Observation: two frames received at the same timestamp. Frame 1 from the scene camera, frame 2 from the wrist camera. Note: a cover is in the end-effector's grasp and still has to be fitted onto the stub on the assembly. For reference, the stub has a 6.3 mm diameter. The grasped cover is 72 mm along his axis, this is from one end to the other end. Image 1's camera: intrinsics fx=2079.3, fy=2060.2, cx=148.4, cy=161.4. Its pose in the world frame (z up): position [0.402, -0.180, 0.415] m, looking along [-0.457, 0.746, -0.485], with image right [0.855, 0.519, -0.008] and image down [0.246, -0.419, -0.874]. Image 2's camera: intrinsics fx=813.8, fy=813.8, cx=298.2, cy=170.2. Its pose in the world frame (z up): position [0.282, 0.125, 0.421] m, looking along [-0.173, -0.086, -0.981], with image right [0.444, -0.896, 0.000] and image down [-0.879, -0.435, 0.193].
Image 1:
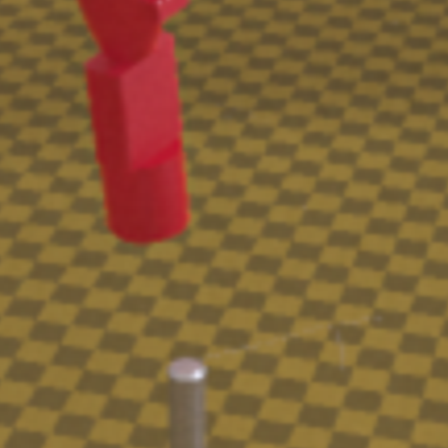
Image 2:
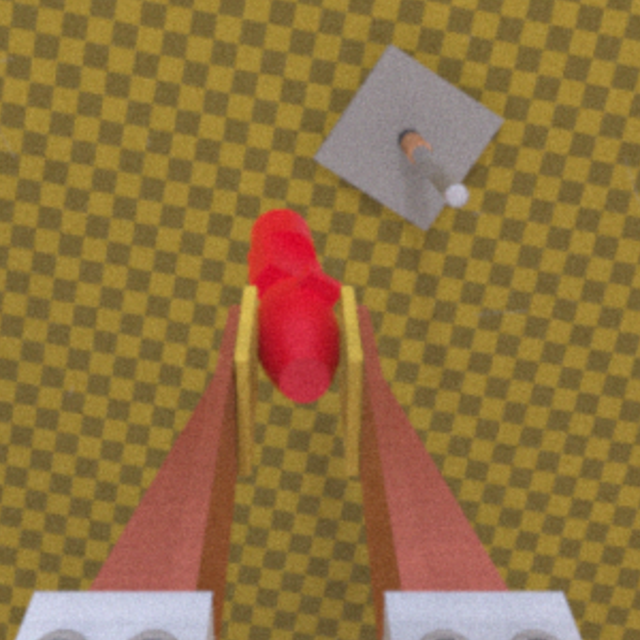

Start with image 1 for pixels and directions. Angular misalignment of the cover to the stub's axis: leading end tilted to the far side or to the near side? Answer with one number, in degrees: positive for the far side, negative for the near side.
4
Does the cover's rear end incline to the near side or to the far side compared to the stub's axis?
near side
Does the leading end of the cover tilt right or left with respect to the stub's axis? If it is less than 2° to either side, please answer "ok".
right
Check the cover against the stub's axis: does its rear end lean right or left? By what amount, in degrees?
5° left
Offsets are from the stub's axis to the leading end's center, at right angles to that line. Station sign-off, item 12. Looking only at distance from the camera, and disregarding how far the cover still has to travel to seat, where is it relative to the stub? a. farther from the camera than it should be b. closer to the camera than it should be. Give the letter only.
a
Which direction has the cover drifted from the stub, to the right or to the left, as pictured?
It has drifted to the left.
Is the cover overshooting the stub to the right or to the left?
left
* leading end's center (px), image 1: [148, 220]
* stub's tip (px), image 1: [186, 366]
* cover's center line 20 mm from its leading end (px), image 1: [138, 131]
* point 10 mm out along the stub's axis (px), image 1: [186, 316]
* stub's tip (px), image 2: [457, 197]
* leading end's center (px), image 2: [280, 236]
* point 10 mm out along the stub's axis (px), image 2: [465, 206]
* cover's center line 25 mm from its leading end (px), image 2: [286, 274]
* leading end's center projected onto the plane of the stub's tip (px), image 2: [280, 235]
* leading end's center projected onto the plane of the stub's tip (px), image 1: [148, 225]
